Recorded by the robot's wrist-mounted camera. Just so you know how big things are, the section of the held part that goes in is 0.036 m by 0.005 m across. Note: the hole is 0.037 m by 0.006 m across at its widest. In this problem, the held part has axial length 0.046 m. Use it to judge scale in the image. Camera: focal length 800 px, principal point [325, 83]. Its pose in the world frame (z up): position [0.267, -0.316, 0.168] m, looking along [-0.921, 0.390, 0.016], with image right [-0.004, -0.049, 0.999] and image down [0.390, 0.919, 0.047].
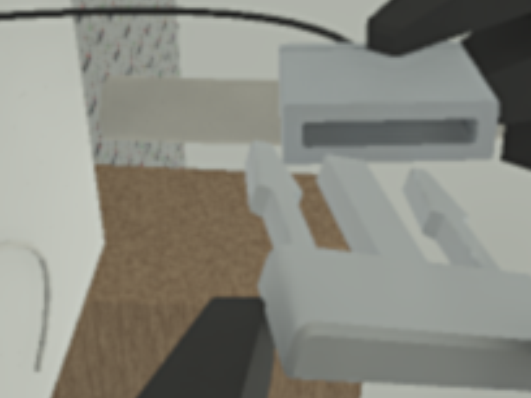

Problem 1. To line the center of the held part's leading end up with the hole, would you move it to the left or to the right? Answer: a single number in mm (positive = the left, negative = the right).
-10.7
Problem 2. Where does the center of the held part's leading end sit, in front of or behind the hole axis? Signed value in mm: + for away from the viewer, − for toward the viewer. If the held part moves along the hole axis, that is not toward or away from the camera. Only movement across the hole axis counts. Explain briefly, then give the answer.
Leading end at [339, 168], hole at [390, 133]
Gap along the axis ≈ 31.0 mm
Pushed straight in, it lands at [326, 93]
Its miss has a component of 53.9 px toward the viewer
Scale that way ≈ 4.37 px/mm
Offset = 53.9 / 4.37 = 12.3 mm
Final answer: -12.3
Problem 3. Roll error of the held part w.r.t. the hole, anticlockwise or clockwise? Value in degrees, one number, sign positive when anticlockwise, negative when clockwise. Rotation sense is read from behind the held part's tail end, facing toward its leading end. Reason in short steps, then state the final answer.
Across its leading end, its midline runs from [247, 153] to [424, 182]
Matched to the hole, that would run from [243, 181] to [430, 157]
So it's rolled about 18° clockwise
Final answer: -18
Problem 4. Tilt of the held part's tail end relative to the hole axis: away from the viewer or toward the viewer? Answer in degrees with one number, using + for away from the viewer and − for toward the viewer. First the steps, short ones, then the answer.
If it were straight, the held part would be seen about 30° from end-on
It's seen about 35° from end-on
Its tail end leans 35 - 30 = 5° away from the viewer, so its leading end points toward the viewer
Final answer: 5
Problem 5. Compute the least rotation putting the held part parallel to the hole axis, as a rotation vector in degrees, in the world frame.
[0, 11, -1]
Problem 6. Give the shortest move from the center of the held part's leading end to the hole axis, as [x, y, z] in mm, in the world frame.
[-1.0, 8.7, 13.8]
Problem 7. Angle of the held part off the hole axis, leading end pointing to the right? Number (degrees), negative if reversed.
-10
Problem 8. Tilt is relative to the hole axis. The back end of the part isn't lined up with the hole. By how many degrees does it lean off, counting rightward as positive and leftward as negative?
+10°
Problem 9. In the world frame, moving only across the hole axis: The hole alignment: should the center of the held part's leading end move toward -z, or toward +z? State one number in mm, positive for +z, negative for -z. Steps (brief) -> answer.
Move to the right ≈ 10.7 mm, along [-0.07, -0.29, 0.95]
Move away from the viewer ≈ 12.3 mm, along [-0.02, 0.96, 0.29]
z: 10.7 × 0.95 + 12.3 × 0.29 = 13.7 mm
Final answer: 13.7
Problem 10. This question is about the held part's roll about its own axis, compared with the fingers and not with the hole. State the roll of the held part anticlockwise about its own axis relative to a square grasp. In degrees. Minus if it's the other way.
-22
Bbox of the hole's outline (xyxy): [301, 118, 478, 147]
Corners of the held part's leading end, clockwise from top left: [252, 140], [429, 170], [418, 194], [243, 167]
